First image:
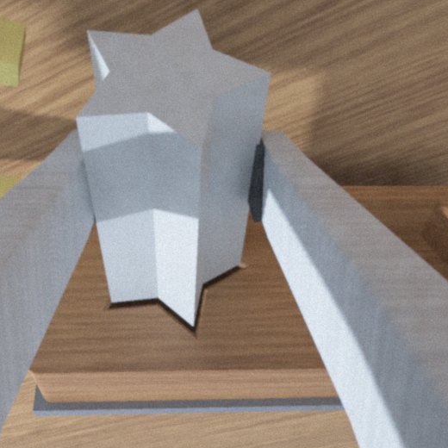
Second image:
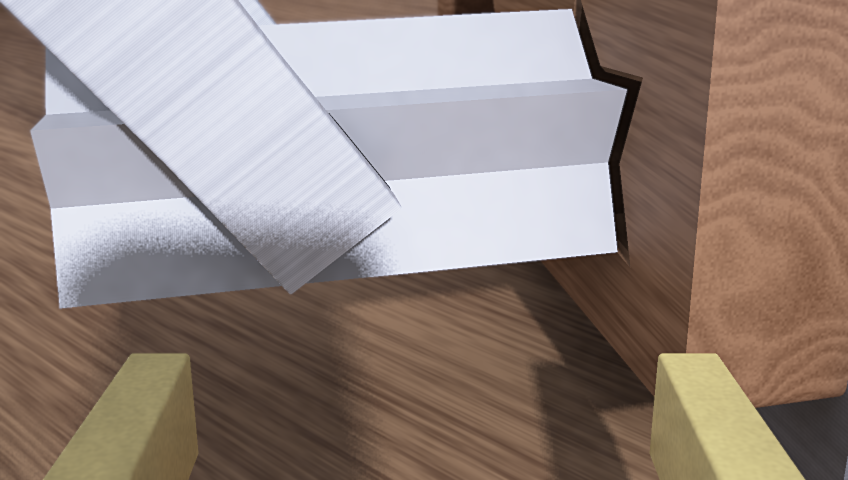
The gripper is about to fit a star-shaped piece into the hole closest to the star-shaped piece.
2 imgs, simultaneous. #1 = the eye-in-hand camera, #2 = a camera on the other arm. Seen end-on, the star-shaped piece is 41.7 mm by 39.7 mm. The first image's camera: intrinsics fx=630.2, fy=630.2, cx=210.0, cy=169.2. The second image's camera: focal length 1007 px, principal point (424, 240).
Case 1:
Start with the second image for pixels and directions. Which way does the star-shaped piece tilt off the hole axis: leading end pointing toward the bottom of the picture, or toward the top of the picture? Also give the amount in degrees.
0.0°
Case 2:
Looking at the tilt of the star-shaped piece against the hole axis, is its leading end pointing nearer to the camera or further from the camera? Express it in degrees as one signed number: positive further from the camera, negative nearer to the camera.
0.0
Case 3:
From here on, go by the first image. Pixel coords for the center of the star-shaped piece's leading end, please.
(170, 263)
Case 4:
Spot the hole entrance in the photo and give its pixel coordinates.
(171, 266)
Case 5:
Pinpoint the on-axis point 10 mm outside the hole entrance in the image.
(170, 250)
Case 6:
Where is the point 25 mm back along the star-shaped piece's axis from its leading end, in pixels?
(170, 221)
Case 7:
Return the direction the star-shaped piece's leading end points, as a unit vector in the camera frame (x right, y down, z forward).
[-0.04, 0.60, 0.80]
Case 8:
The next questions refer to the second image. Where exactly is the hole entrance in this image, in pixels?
(587, 139)
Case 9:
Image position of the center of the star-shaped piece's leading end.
(580, 141)
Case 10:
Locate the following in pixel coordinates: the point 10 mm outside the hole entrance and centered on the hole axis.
(530, 144)
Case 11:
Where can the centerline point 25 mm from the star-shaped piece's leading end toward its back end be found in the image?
(435, 152)
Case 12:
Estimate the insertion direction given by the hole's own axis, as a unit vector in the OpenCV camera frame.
[0.98, -0.09, 0.19]
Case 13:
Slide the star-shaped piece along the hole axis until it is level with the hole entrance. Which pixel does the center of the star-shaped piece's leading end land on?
(587, 141)
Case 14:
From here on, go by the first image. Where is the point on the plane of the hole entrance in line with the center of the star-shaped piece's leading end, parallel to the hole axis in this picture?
(170, 265)
